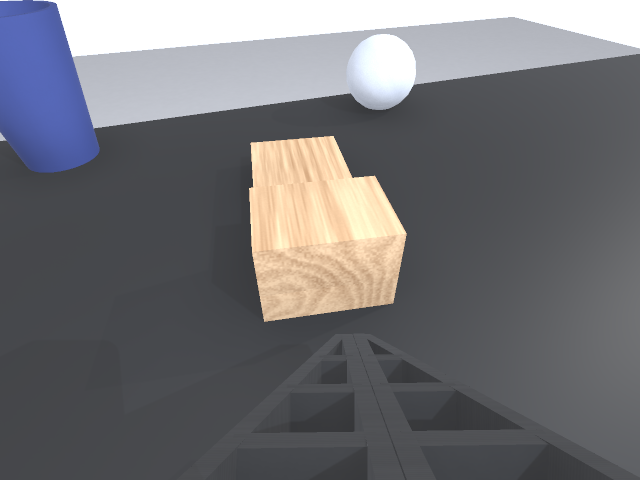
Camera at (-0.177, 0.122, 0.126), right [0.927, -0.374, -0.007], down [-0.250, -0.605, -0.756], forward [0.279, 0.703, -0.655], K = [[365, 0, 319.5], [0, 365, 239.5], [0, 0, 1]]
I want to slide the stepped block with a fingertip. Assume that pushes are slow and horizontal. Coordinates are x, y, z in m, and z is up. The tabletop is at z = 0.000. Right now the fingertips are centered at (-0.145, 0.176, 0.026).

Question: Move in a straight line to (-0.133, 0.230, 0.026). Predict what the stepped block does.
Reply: It slides along with almost no turn.
